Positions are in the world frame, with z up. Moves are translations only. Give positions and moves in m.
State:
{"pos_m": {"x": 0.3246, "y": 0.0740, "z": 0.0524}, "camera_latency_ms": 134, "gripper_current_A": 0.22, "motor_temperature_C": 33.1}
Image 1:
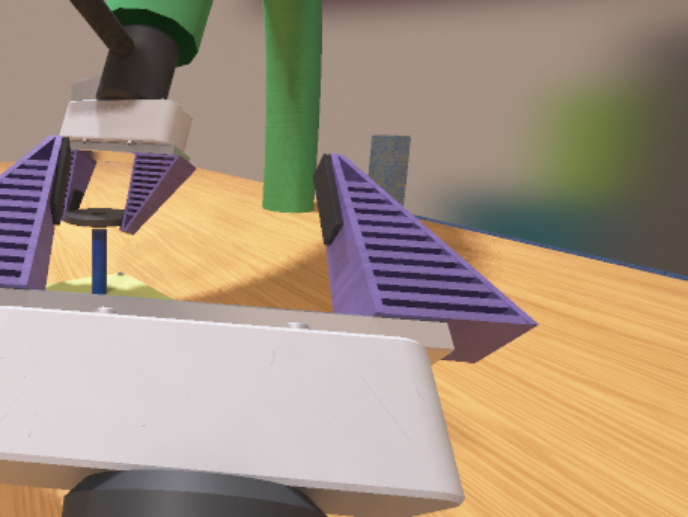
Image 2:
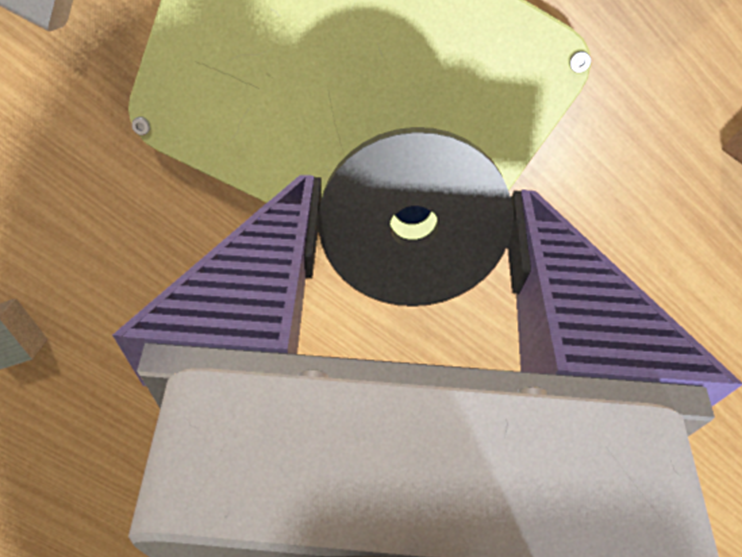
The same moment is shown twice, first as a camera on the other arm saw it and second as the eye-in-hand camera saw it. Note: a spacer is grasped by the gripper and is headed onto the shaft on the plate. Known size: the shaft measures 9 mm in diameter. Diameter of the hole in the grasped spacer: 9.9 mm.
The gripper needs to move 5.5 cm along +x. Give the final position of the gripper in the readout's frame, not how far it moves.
{"x": 0.3796, "y": 0.0740, "z": 0.0524}
